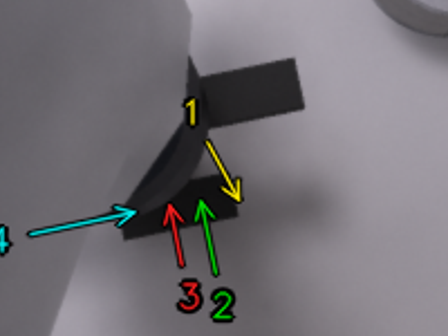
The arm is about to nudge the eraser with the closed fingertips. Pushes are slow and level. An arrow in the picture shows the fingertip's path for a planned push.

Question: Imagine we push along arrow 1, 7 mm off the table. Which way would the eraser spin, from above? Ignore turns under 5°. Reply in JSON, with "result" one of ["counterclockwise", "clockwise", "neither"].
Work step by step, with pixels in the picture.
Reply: The push goes from [207, 141] to [238, 199].
In the picture, it goes mostly down.
The center of mass is at [178, 206].
The push's line passes right of the center of mass.
Pushing down, right of the center of mass, turns it clockwise.
Answer: {"result": "clockwise"}
